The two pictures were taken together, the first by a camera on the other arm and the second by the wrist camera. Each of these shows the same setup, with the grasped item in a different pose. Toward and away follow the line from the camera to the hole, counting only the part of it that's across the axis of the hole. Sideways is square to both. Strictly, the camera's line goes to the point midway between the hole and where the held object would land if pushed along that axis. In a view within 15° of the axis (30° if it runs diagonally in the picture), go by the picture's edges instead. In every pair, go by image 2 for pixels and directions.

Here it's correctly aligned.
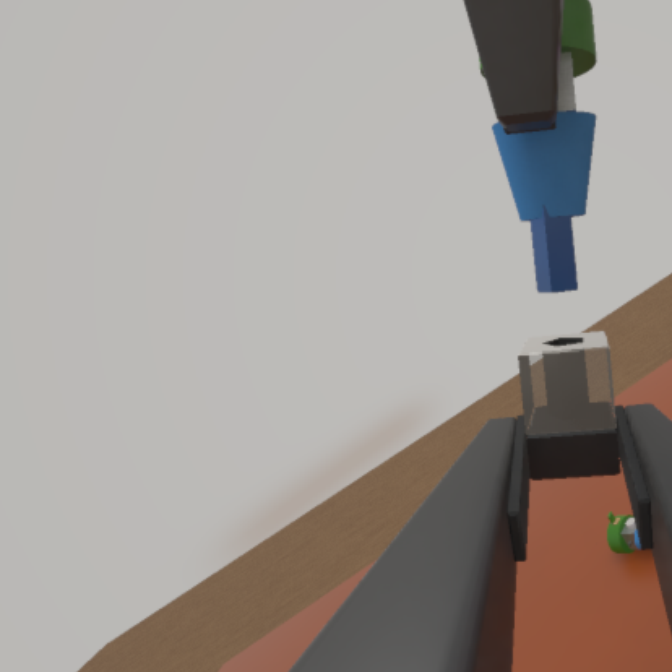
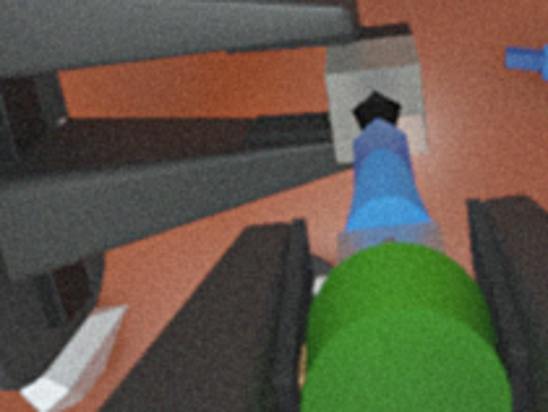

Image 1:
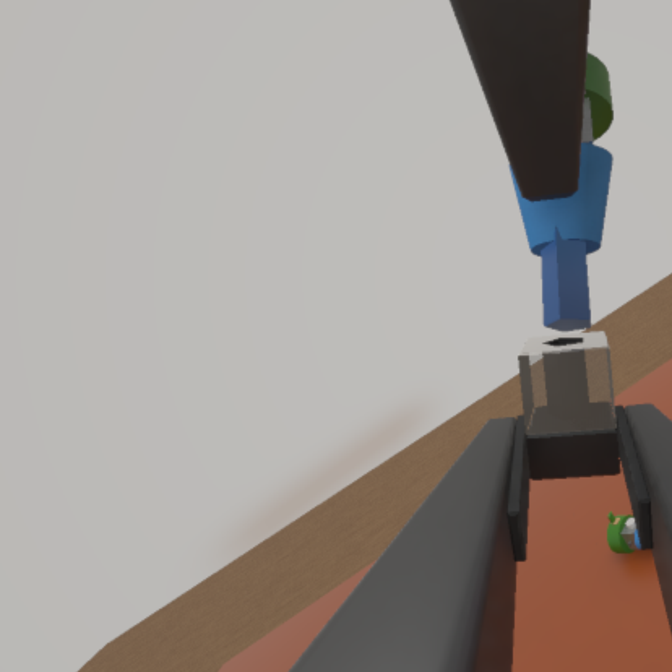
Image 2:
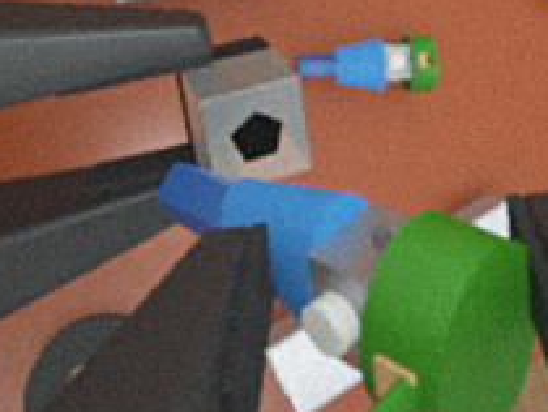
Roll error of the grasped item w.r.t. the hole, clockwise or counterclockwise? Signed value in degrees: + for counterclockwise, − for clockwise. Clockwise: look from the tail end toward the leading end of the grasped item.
0
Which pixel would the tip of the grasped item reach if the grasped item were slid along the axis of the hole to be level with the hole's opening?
(174, 172)

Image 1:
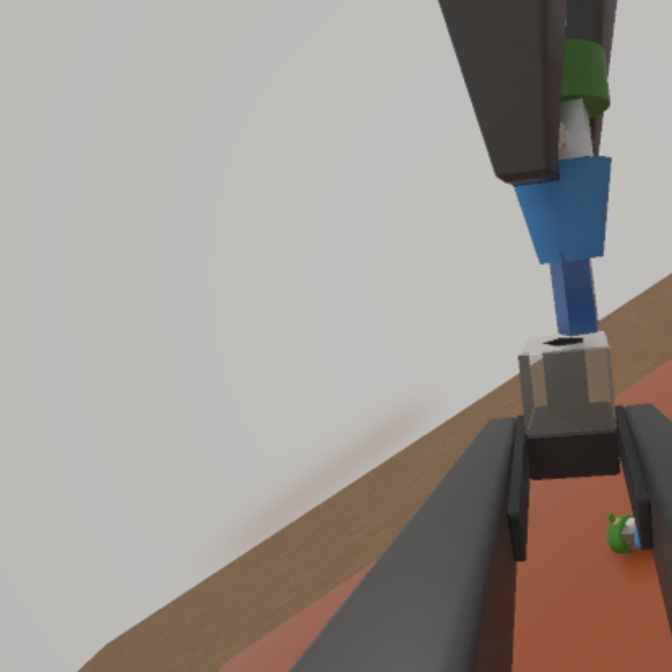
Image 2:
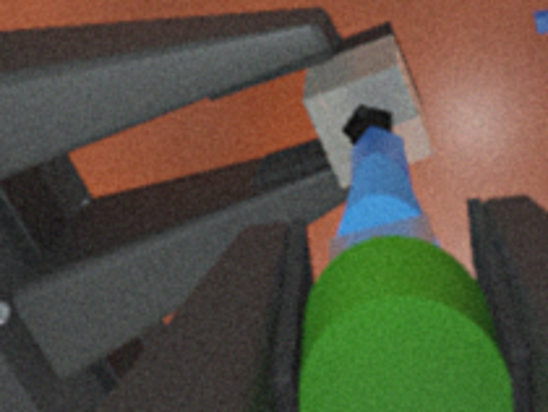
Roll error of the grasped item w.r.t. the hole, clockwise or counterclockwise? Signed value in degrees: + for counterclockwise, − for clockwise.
-6
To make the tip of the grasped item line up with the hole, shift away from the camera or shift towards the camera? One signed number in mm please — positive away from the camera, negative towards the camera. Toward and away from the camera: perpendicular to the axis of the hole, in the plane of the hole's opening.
-3.7
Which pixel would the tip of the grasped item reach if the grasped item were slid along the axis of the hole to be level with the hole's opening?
(378, 145)

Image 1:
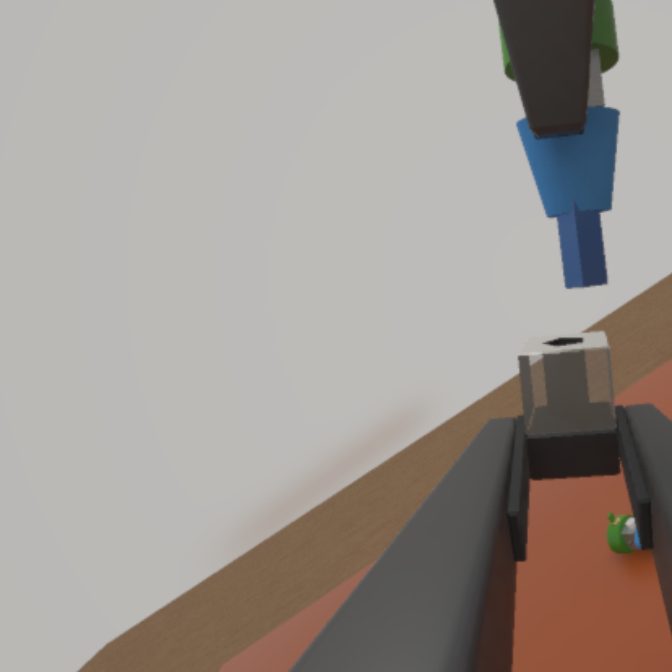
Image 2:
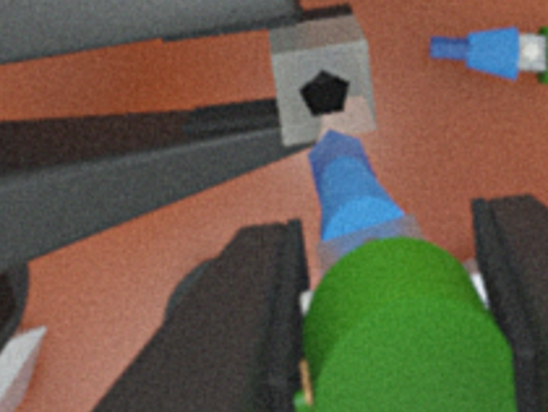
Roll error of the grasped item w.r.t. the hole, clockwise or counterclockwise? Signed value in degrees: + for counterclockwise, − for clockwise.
6
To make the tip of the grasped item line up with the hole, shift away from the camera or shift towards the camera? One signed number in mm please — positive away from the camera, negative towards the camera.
-6.7
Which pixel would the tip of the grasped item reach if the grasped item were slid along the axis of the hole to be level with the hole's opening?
(328, 124)

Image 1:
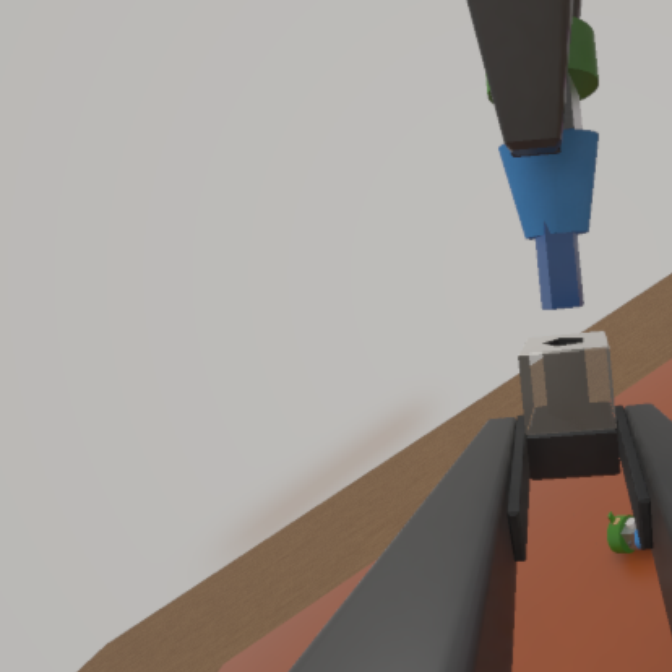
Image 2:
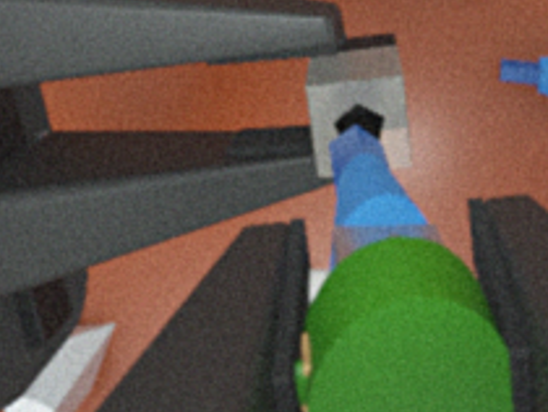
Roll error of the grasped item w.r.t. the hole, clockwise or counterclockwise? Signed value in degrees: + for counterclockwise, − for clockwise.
-9
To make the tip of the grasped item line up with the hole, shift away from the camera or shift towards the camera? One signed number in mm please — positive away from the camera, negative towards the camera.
-0.8
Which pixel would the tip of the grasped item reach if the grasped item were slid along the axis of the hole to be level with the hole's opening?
(354, 131)
